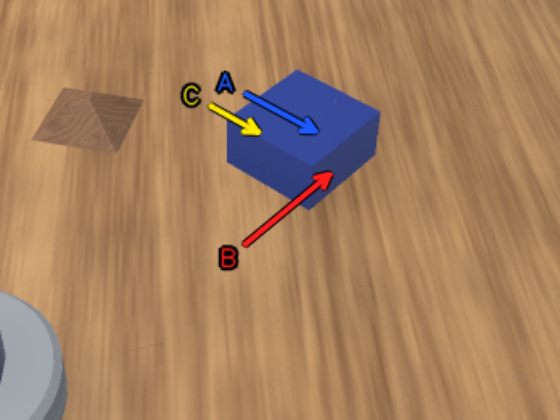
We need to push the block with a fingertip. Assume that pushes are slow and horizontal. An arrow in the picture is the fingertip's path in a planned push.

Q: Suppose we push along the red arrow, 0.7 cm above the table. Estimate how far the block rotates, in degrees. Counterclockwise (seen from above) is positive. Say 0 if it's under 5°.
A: 36
